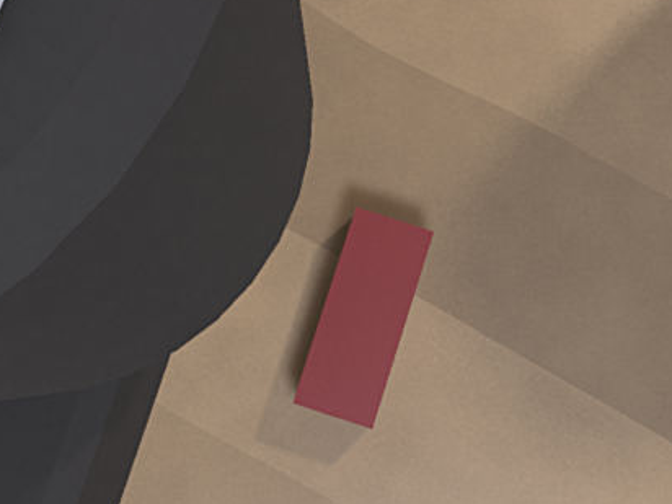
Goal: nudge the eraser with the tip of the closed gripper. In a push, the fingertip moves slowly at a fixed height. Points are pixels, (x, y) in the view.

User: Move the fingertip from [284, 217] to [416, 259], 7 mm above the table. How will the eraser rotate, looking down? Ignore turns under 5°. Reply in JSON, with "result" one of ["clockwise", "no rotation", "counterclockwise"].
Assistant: {"result": "clockwise"}
